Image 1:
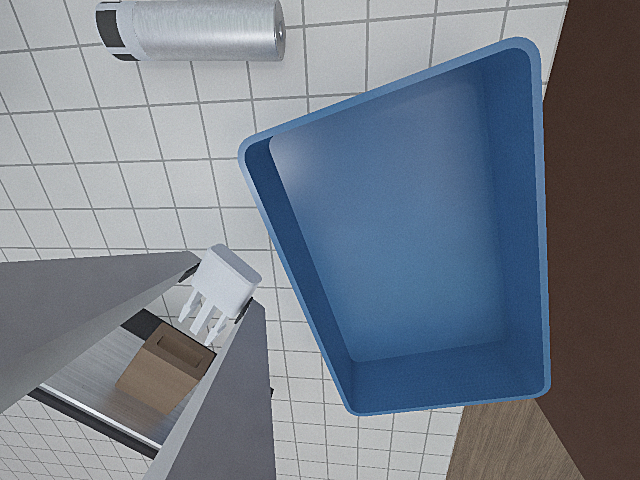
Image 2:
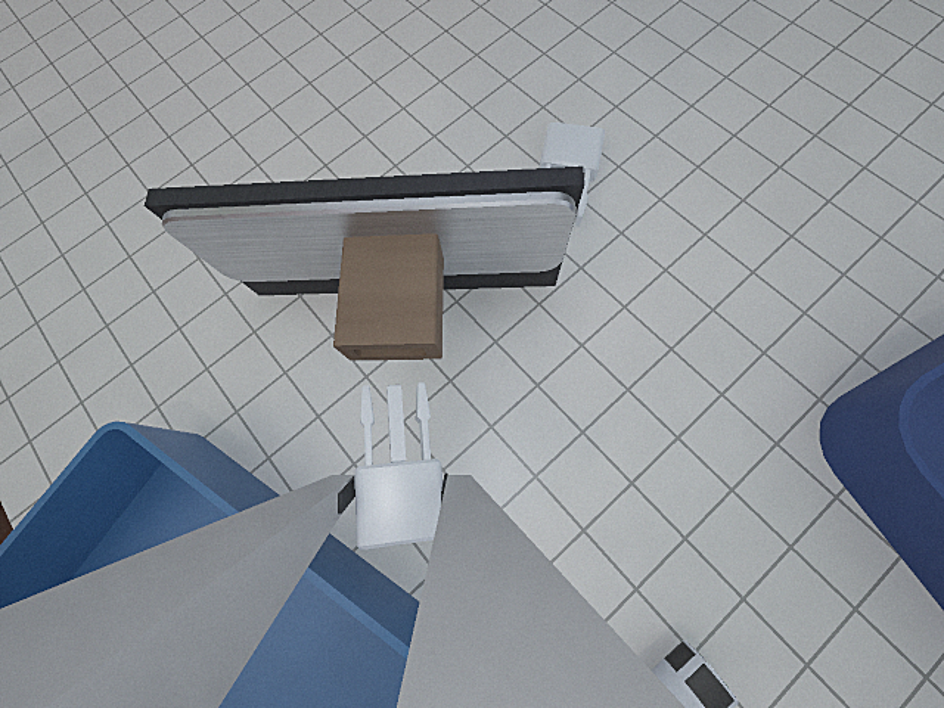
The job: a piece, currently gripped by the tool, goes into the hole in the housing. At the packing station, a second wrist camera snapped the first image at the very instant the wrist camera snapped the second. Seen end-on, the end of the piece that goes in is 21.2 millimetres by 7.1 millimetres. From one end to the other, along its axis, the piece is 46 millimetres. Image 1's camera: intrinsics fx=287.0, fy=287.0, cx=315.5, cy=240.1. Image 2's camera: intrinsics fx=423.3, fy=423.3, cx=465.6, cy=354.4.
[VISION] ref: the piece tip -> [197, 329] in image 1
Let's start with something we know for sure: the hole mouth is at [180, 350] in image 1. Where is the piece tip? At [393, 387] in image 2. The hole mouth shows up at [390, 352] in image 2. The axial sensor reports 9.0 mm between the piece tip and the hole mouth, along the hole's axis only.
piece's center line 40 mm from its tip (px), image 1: [230, 271]
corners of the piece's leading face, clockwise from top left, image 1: [177, 320], [188, 312], [216, 337], [207, 346]
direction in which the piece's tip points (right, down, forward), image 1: [-0.53, 0.74, 0.42]
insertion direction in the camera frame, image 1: [-0.62, 0.68, 0.40]
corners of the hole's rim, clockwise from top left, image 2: [351, 349], [422, 348], [427, 355], [359, 357]
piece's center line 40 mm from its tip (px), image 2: [401, 521]
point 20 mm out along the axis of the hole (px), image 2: [386, 418]
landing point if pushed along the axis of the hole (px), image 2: [395, 359]
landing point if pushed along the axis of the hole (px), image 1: [189, 339]
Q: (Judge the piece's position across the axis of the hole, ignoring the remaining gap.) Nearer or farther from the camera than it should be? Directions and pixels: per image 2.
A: farther
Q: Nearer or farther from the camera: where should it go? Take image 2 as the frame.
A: nearer
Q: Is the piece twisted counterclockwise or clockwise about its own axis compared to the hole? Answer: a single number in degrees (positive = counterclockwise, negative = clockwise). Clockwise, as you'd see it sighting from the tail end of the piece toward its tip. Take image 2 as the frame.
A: -16
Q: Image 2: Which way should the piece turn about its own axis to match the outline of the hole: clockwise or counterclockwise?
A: counterclockwise
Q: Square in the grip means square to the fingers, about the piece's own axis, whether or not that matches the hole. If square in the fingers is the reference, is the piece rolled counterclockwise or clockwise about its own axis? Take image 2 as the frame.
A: clockwise
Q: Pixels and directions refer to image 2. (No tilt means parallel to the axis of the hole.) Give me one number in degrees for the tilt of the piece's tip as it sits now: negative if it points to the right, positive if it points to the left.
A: +6°
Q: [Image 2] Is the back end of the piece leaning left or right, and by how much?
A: Right, 6°
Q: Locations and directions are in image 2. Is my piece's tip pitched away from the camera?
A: Yes.
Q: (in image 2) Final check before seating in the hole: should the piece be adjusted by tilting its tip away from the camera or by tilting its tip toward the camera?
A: It should be adjusted by tilting its tip 2° toward the camera.
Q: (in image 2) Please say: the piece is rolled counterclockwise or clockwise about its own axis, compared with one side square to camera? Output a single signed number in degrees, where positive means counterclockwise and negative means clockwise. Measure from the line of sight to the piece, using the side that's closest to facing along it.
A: -3
